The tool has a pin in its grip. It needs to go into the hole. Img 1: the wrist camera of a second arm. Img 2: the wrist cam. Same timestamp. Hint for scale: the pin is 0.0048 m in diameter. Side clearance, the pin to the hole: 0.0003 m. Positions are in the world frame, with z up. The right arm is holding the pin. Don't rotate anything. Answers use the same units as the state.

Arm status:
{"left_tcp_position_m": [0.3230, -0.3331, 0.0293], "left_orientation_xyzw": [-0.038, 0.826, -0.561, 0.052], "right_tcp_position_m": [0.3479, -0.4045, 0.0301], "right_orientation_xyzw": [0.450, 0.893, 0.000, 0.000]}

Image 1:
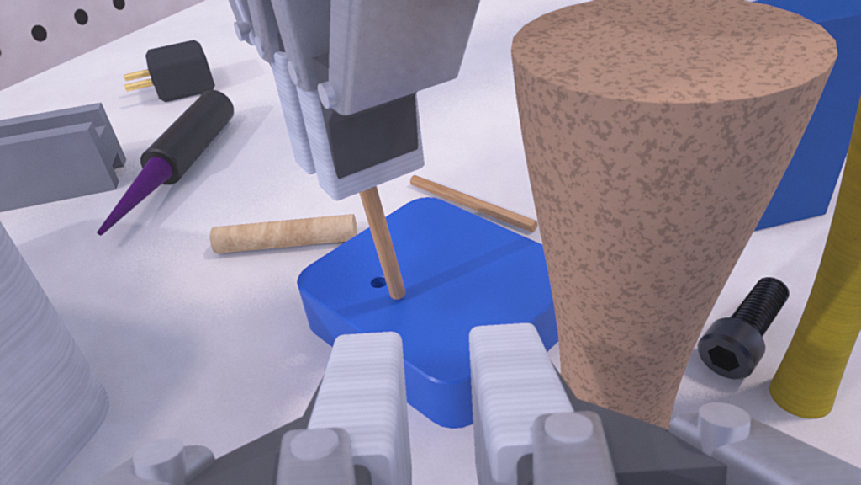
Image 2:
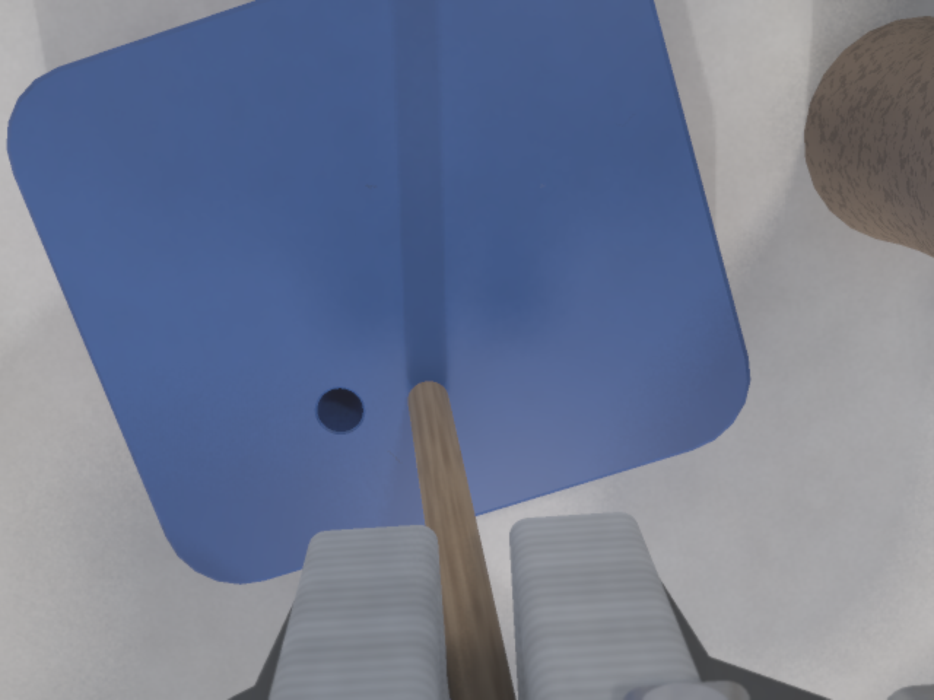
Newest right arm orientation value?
[0.450, 0.893, 0.000, 0.000]

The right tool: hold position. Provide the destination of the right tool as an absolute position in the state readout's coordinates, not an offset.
[0.3479, -0.4045, 0.0301]
